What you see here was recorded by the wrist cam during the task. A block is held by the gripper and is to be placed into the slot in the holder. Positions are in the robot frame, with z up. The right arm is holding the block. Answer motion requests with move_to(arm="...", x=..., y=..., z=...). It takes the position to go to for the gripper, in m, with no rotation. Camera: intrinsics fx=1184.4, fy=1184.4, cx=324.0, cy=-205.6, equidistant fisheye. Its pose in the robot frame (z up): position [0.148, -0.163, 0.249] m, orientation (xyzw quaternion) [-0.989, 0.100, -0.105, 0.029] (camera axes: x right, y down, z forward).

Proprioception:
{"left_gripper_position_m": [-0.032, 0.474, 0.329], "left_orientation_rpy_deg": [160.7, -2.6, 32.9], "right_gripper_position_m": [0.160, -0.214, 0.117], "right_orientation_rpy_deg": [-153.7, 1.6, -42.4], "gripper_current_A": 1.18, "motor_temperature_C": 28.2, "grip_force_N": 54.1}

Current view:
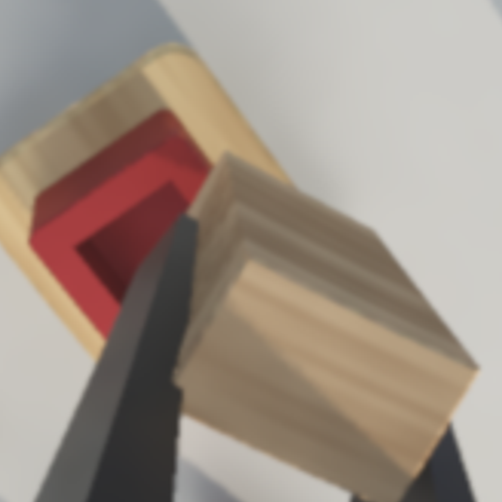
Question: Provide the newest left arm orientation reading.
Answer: [160.7, -2.6, 32.9]
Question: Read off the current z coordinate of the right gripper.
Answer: 0.117
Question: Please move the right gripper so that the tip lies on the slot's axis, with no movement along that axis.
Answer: move_to(arm="right", x=0.145, y=-0.220, z=0.117)
